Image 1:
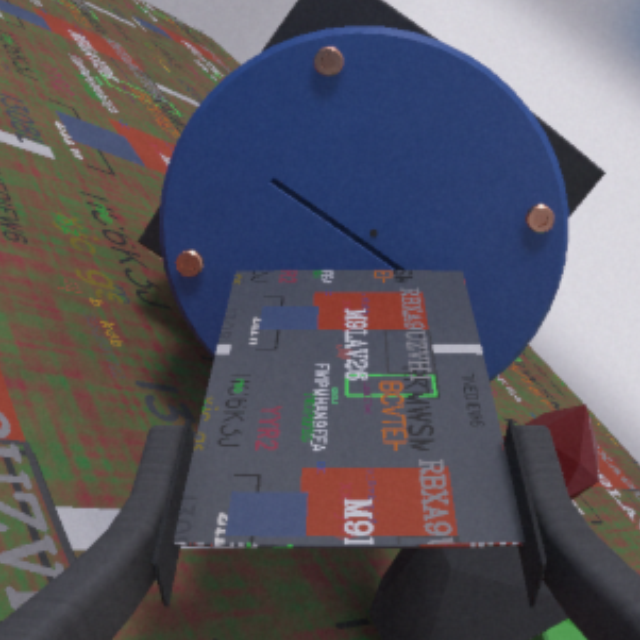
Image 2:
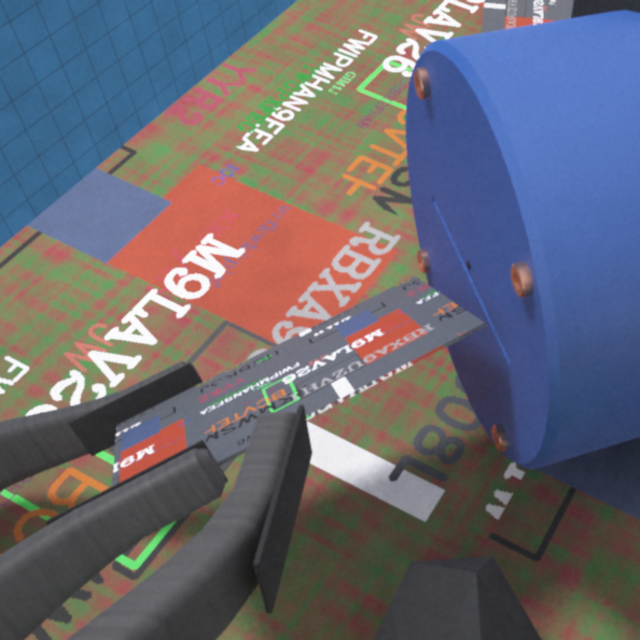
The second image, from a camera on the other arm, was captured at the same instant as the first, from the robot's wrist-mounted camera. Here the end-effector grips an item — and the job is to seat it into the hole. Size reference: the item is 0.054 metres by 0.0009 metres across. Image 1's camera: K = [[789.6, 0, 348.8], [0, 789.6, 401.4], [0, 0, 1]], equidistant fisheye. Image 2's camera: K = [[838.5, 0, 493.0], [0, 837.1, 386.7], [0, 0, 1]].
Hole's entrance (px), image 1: (364, 245)
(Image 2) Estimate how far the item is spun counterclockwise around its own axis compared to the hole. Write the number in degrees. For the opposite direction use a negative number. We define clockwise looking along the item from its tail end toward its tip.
35
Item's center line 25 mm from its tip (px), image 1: (349, 328)
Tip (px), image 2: (446, 297)
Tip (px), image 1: (349, 271)
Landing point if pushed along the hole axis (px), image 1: (350, 265)
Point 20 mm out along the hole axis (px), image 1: (362, 266)
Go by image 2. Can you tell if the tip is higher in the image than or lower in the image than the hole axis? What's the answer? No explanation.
Lower
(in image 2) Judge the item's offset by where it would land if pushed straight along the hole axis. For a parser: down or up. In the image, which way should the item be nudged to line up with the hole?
up
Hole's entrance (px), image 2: (468, 275)
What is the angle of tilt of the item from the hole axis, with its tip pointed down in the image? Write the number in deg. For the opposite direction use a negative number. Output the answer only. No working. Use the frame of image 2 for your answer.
-13
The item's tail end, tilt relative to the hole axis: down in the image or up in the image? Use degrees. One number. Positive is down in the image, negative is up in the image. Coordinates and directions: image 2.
13
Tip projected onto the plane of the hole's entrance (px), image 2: (467, 292)
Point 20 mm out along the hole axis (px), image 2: (388, 294)
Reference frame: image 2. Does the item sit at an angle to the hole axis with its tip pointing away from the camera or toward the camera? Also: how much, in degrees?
1° toward
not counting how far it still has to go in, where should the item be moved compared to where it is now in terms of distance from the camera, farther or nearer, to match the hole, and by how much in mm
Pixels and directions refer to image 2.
nearer, 5 mm
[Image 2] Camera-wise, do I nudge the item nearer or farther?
nearer
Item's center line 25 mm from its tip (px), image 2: (355, 344)
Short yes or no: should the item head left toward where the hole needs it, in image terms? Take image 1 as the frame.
No
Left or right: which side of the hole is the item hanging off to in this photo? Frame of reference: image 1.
left
